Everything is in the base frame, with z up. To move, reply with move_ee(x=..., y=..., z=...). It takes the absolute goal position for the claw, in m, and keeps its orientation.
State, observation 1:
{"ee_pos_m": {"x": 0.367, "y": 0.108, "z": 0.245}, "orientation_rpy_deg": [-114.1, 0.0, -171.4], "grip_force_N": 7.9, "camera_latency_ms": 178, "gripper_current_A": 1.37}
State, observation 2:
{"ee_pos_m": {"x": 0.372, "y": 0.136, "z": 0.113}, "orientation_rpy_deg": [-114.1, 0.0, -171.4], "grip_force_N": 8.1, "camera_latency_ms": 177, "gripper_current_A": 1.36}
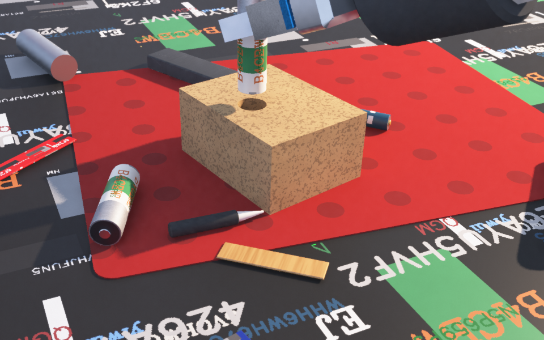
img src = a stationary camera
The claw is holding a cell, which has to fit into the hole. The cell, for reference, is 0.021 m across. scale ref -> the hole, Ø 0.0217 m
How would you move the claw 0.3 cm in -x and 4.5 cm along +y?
move_ee(x=0.369, y=0.181, z=0.113)
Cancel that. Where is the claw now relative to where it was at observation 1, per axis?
{"x": 0.005, "y": 0.028, "z": -0.132}
